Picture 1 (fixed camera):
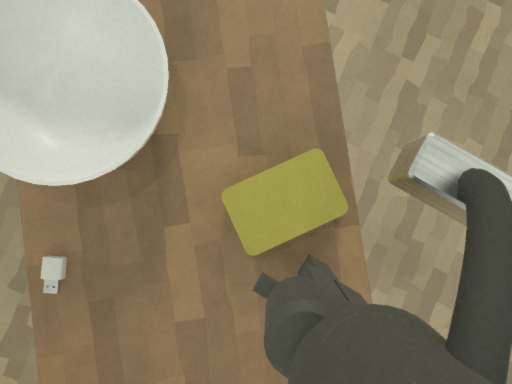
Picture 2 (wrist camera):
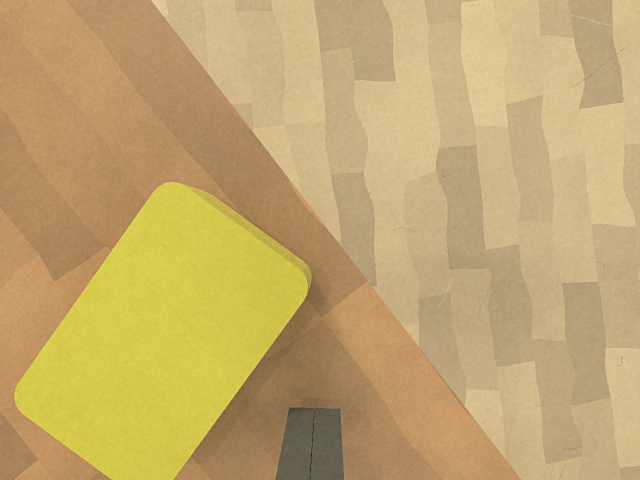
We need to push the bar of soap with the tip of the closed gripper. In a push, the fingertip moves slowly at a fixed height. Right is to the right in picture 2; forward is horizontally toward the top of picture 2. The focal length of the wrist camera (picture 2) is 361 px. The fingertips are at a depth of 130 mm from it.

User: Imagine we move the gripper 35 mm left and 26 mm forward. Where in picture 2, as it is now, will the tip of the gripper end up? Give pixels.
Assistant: [217, 358]

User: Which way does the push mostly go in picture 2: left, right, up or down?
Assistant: left

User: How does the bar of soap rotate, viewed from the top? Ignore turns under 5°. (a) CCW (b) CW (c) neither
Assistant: c

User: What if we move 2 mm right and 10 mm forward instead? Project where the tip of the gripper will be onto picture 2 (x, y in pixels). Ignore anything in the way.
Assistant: [320, 403]
